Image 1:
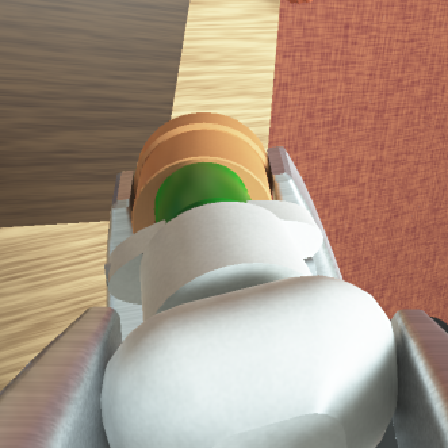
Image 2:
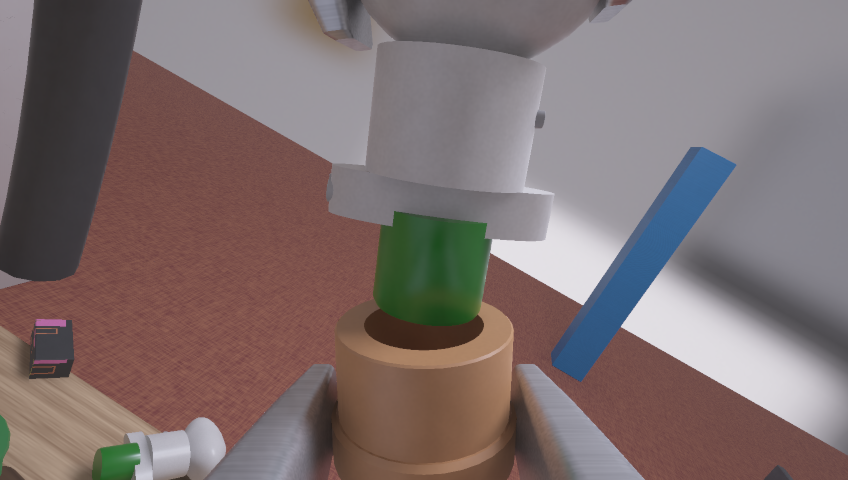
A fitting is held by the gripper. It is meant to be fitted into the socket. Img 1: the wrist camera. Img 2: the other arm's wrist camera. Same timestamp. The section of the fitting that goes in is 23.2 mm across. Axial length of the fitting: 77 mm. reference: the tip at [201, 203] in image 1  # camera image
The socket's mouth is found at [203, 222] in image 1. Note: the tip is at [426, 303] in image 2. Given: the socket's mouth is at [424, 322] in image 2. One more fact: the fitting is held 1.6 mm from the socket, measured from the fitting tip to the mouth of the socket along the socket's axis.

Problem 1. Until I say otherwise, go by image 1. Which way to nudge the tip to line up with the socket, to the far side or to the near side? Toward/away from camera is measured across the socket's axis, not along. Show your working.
Image 1: tip at [201, 203], socket at [203, 222]
Image 2: tip at [426, 303], socket at [424, 322]
Let g be the gap along the axis, d the offset away from image 1's camera, and s the offset to the right in image 1
s ≈ -0.6 mm
In image 1 it looks -4.5 mm out along the axis: 0.49 g + 0.87 d = -4.5
In image 2 it looks 3.9 mm out along the axis: 0.91 g - 0.4 d - 0.07 s = 3.9
Solving: g = 1.6 mm, d = -6.1 mm
Answer: far side
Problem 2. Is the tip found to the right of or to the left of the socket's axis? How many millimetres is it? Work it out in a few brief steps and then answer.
Tip at [201, 203], socket at [203, 222]
Gap along the axis ≈ 1.6 mm
Pushed straight in, it lands at [201, 200]
Its miss has a component of 2.4 px left
Scale that way ≈ 4.02 px/mm
Offset = 2.4 / 4.02 = 0.6 mm
Answer: left, 0.6 mm
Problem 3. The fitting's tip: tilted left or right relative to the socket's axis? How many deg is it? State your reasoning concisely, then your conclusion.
Tip at [201, 203]
50 mm back along its center line: [239, 333]
If it were straight, that would be at [200, 341]
The difference has a component of 38.4 px right
At about 5.86 px/mm, that's 38.4 / 5.86 = 6.6 mm
Its back end leans asin(6.6 / 50) = 8° that way, so its tip points left
Answer: left, 8°
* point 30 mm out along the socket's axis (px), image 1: [203, 294]
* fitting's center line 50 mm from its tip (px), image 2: [461, 58]
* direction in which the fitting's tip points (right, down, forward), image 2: [-0.13, 0.96, 0.24]
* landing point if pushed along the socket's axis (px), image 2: [426, 310]
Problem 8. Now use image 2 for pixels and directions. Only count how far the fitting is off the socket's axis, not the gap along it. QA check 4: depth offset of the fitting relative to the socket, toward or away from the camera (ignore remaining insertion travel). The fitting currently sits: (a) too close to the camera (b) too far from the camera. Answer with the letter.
b
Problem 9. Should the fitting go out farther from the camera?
No
